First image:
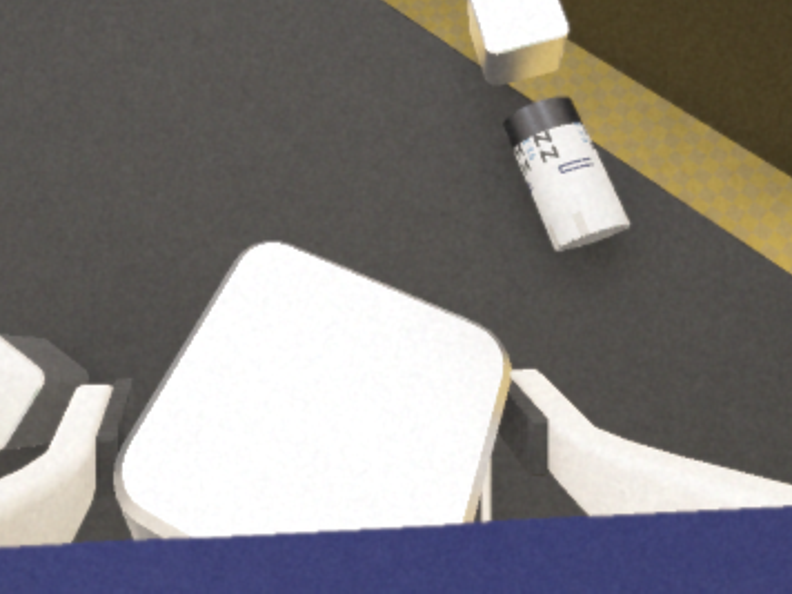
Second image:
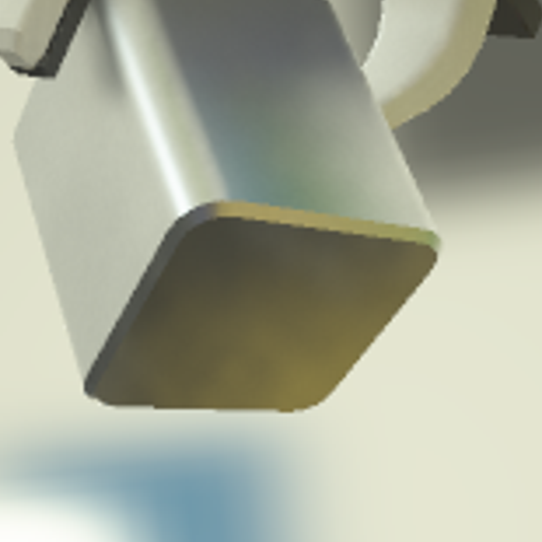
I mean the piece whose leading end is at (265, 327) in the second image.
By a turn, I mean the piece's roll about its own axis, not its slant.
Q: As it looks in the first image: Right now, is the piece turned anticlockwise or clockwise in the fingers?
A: Clockwise
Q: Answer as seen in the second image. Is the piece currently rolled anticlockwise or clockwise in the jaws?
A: Anticlockwise
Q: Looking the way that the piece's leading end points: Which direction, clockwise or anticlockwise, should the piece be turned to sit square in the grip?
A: Anticlockwise
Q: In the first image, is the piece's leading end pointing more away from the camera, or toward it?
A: Away
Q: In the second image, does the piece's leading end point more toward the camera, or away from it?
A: Toward
